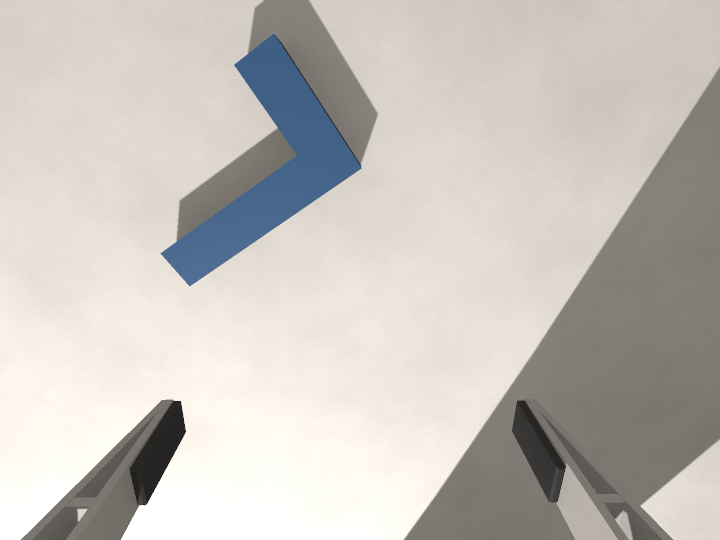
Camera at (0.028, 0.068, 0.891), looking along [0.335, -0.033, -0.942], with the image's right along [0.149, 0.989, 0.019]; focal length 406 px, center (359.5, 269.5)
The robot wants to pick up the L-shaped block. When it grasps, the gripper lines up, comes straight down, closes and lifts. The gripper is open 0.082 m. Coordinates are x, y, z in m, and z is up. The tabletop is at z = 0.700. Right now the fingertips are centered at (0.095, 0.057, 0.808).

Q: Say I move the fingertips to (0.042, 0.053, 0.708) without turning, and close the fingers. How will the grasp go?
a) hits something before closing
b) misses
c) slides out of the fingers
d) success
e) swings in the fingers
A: d

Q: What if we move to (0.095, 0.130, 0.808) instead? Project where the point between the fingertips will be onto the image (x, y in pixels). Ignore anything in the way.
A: (645, 375)

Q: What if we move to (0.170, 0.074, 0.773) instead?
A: (424, 503)

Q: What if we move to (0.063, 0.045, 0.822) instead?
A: (258, 333)
